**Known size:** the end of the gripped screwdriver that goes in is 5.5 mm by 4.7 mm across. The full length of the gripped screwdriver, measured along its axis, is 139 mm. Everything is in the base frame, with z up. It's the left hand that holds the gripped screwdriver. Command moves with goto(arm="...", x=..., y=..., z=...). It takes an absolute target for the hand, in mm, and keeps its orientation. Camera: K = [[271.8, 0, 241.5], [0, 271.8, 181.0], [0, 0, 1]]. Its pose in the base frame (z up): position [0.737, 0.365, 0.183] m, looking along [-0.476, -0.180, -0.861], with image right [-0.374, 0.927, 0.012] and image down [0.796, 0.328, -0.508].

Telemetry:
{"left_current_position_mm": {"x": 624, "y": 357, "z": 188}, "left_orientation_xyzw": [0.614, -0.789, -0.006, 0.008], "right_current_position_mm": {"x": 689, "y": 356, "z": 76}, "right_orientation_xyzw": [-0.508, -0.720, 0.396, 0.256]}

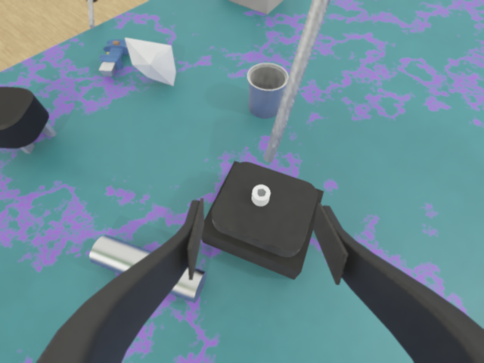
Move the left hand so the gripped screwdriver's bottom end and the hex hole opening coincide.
goto(arm="left", x=628, y=357, z=159)
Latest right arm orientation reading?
[-0.508, -0.720, 0.396, 0.256]
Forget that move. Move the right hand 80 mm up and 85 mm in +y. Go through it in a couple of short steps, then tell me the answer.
Now at {"x": 689, "y": 356, "z": 76}
Move by {"x": 0, "y": 85, "z": 80}
x: 689 + 0 = 689
y: 356 + 85 = 441
z: 76 + 80 = 156
Answer: goto(arm="right", x=689, y=441, z=156)
